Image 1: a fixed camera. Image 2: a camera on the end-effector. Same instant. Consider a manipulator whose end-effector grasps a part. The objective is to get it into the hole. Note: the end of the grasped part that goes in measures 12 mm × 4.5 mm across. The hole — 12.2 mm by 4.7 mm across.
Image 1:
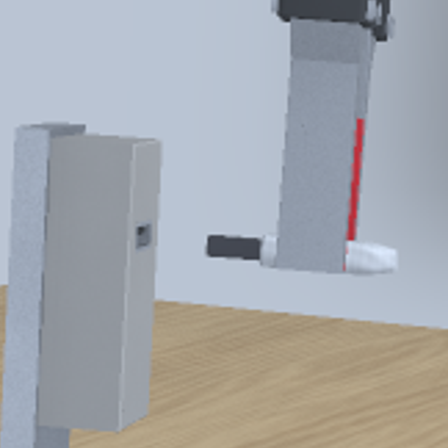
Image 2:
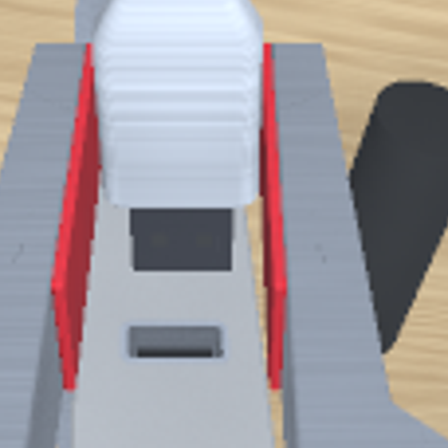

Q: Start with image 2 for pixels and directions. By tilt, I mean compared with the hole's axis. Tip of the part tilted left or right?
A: Right
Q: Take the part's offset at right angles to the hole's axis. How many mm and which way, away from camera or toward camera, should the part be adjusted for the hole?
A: 1 mm toward the camera.
